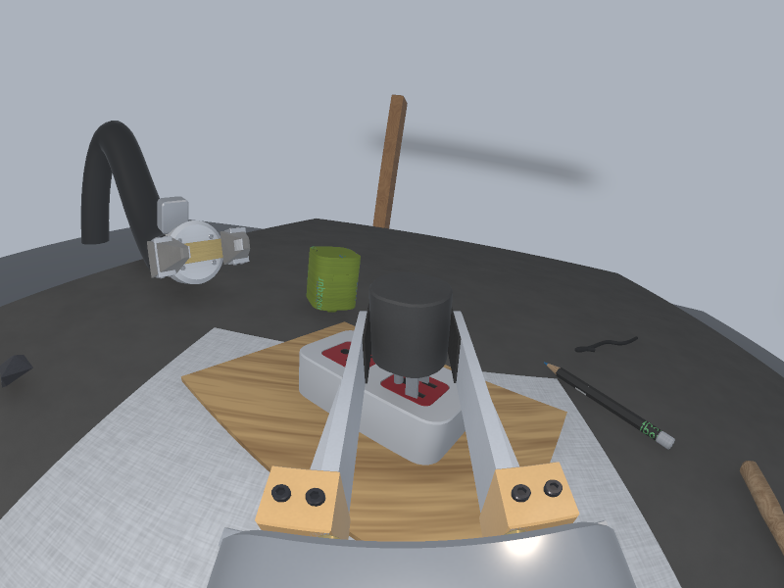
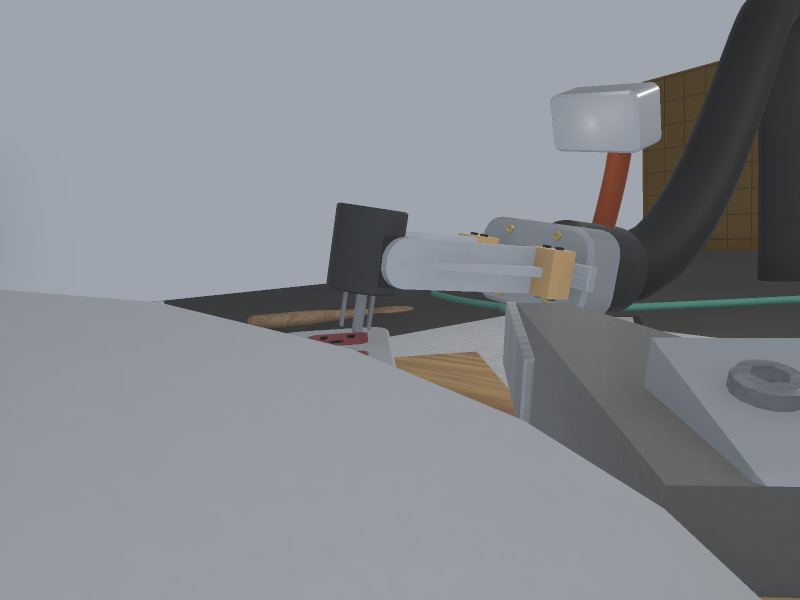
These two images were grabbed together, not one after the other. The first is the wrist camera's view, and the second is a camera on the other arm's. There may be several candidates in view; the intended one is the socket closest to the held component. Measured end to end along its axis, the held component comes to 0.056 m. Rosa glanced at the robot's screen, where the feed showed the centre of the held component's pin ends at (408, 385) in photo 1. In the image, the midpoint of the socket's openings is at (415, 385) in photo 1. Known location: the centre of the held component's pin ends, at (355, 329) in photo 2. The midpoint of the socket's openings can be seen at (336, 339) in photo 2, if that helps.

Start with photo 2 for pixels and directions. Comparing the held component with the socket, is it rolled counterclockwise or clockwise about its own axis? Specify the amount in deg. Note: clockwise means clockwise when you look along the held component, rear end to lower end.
6° counterclockwise
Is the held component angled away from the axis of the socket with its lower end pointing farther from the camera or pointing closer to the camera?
Farther
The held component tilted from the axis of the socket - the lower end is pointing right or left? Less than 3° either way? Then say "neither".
Left
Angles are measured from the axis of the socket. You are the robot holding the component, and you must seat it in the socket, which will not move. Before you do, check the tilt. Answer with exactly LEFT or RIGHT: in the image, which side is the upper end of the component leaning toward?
RIGHT
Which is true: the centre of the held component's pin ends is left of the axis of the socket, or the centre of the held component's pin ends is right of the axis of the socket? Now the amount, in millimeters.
8.9 mm right
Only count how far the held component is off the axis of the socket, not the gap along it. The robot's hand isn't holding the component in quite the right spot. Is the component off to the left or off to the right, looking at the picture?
It's off to the right.
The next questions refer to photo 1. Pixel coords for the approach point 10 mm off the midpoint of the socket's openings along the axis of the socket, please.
(418, 369)
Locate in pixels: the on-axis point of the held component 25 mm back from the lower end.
(409, 345)
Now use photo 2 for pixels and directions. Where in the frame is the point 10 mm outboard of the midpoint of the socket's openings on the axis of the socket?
(335, 317)
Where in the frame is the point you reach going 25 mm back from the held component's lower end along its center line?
(363, 275)
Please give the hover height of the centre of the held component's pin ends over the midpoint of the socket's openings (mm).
4.0
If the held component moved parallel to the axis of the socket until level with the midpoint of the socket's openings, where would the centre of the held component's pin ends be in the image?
(356, 337)
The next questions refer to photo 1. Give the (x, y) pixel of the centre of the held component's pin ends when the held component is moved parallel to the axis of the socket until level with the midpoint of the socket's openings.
(407, 391)
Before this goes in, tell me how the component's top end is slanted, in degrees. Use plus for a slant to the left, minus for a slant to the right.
+6°
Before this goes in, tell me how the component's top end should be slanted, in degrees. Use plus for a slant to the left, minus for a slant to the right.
-6°
